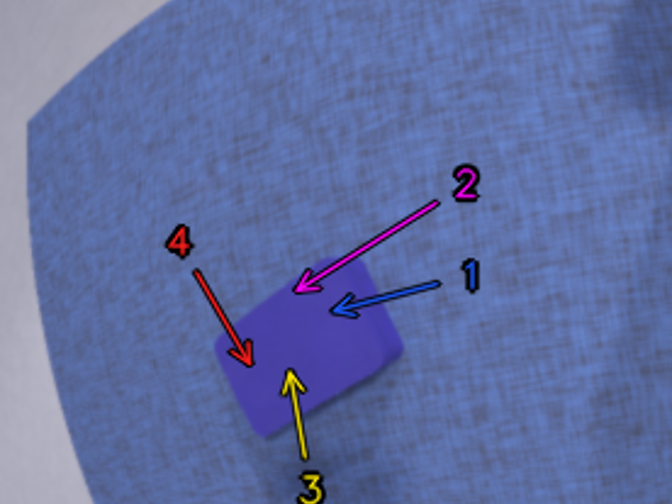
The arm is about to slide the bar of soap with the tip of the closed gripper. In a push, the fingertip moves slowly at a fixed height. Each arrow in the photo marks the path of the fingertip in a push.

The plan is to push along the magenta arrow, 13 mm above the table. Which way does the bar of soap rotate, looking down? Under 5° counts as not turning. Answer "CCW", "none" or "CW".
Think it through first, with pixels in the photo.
The push goes from [436, 202] to [297, 290].
In the photo, it goes mostly left.
The center of mass is at [304, 347].
The push's line passes above the center of mass.
Pushing left, above the center of mass, turns it counterclockwise.
Answer: CCW
